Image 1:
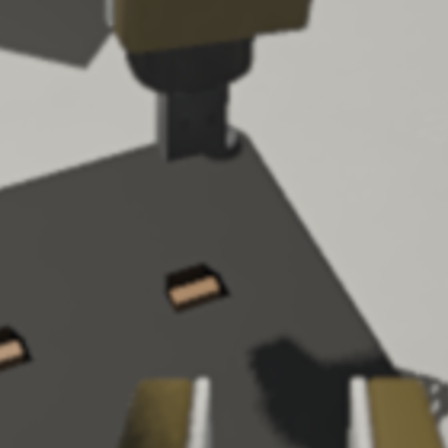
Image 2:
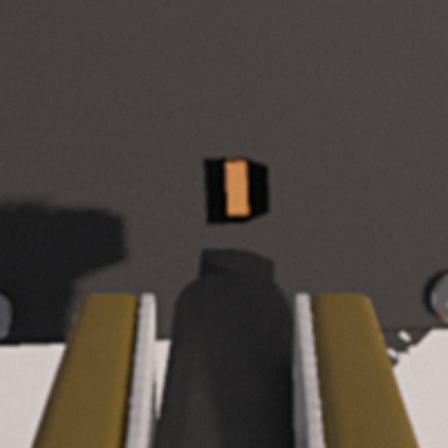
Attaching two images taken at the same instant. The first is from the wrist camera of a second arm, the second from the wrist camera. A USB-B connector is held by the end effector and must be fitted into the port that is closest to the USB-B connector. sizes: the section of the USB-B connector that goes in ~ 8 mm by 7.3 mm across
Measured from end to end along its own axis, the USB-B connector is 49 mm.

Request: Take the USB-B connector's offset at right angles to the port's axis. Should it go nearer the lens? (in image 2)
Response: Yes
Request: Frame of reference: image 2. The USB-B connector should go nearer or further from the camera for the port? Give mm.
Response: Nearer, 1 mm.
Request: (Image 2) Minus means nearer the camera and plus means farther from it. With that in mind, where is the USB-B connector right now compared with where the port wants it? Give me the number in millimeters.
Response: +1 mm
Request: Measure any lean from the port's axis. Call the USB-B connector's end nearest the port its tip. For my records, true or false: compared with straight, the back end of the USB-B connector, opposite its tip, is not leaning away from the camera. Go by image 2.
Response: False
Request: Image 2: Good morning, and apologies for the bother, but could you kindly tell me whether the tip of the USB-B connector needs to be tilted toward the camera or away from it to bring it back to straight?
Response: Away
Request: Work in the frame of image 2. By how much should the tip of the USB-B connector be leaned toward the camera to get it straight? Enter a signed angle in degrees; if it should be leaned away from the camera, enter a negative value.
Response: -4.3°
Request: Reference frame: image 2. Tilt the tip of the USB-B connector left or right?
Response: Left
